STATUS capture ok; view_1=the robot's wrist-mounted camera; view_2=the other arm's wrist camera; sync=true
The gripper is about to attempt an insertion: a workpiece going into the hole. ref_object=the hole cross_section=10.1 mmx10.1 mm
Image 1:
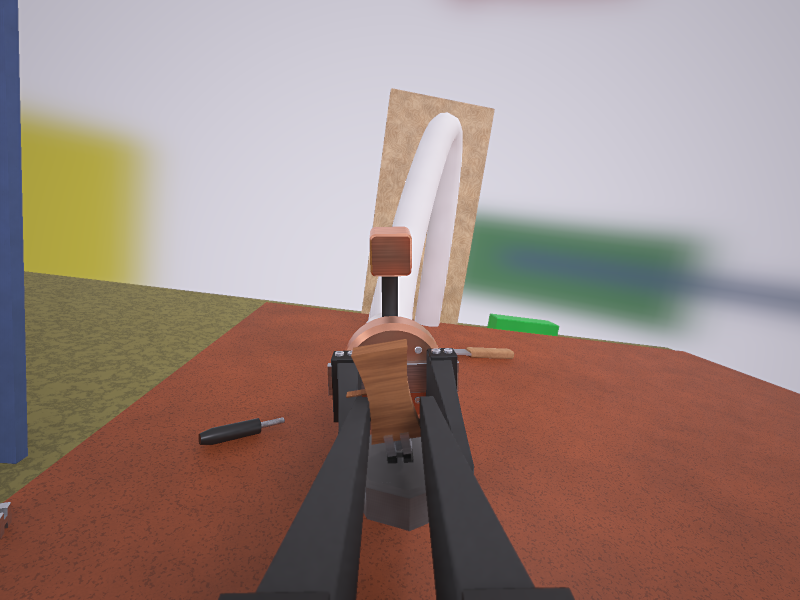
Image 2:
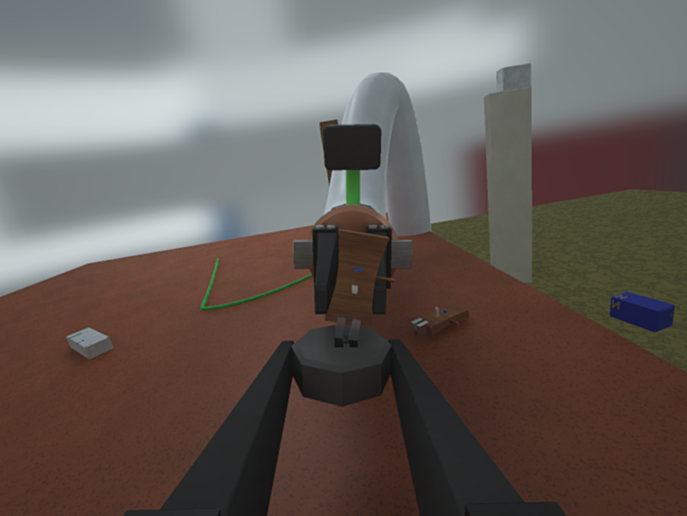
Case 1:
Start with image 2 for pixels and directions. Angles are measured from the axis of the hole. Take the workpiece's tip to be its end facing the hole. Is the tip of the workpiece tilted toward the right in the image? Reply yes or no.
no
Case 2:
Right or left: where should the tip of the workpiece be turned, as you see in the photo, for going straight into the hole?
right
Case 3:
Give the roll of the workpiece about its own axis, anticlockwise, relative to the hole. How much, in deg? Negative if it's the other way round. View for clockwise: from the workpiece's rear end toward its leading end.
-3
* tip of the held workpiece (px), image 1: (399, 447)
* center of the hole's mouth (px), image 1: (399, 454)
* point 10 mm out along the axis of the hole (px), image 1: (399, 432)
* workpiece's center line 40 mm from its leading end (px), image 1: (382, 359)
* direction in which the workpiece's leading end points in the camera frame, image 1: [0.17, 0.95, 0.28]
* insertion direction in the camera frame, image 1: [0.00, 0.97, 0.25]
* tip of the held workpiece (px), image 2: (346, 334)
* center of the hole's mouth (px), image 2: (346, 341)
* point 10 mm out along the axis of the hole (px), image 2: (346, 320)
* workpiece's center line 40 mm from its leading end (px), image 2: (361, 245)
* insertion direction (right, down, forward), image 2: [0.01, 0.98, 0.19]
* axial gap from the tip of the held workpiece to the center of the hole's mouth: 3 mm
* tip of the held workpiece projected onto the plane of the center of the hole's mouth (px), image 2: (346, 341)
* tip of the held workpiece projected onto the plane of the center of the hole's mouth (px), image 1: (399, 454)
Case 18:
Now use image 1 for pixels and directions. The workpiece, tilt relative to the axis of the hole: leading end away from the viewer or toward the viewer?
away
